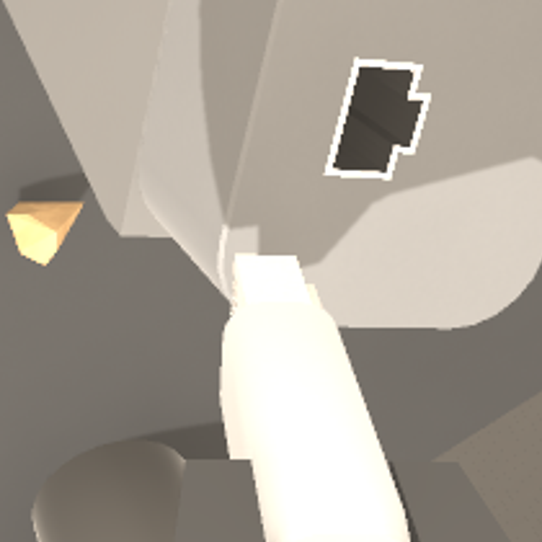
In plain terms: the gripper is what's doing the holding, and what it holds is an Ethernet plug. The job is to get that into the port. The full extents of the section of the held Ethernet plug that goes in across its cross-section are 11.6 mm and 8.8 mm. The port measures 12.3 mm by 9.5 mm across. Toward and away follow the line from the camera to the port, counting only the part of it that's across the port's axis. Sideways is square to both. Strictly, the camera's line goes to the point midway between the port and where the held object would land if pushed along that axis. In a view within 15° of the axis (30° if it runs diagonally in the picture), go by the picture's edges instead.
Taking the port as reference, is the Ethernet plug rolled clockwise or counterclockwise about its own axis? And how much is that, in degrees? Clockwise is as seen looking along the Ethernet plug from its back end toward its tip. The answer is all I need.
10° counterclockwise
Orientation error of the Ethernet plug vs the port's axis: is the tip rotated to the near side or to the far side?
far side
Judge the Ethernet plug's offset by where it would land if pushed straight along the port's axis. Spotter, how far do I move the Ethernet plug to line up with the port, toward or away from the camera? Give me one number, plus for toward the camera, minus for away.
-0.9 mm
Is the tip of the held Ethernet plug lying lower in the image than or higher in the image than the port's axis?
lower
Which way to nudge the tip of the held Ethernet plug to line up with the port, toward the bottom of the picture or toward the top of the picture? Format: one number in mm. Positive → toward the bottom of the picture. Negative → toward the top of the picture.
-23.3
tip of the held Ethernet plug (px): (261,302)
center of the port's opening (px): (373,120)
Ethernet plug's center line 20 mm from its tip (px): (283,387)
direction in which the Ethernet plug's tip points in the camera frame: [0.00, -0.41, 0.91]
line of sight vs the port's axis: 36°
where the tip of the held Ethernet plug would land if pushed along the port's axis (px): (230,269)
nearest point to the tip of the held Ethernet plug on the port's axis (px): (411,147)
